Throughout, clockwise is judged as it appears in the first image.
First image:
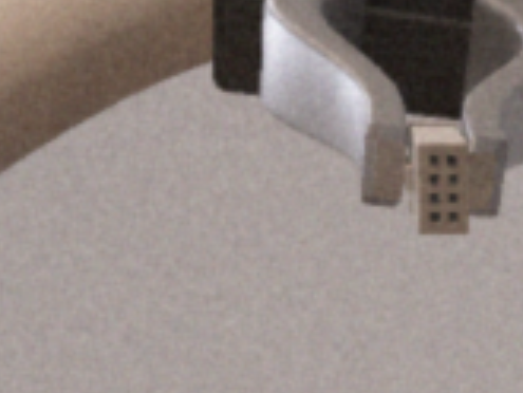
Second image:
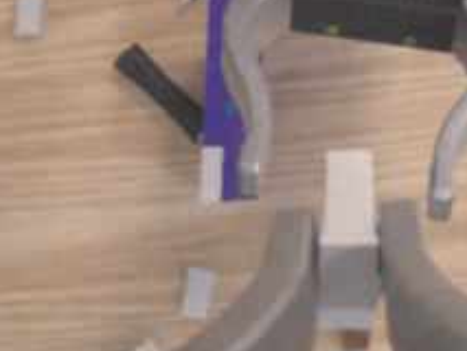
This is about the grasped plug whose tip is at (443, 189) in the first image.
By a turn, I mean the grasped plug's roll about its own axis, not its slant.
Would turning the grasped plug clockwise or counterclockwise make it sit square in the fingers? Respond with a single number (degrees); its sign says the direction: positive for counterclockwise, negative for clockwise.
-6.5

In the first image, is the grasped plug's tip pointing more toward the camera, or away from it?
toward
